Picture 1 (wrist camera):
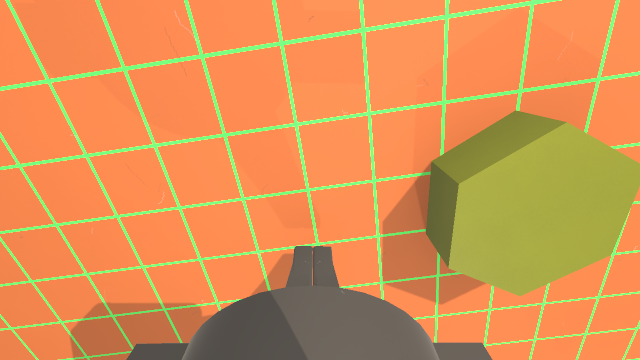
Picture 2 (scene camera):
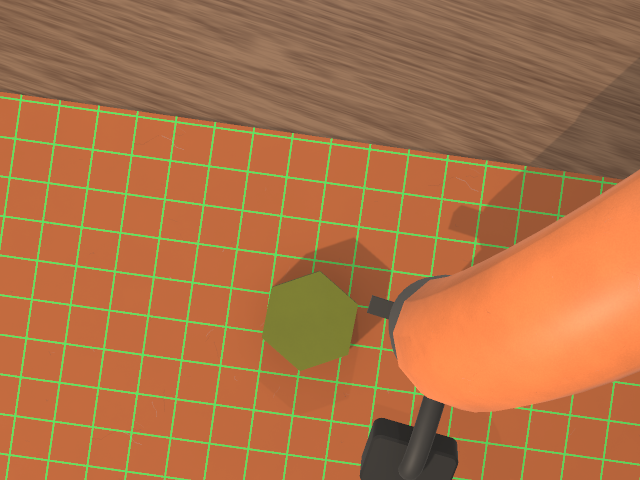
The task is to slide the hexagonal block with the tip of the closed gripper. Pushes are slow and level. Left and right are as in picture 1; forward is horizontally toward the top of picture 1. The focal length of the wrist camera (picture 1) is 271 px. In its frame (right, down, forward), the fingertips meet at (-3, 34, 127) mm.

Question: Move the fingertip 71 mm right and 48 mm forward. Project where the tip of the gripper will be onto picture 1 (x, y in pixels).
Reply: (488, 152)

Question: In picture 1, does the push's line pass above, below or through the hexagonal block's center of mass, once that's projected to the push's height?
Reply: Above it

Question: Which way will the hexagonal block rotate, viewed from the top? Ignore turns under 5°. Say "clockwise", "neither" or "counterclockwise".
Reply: clockwise
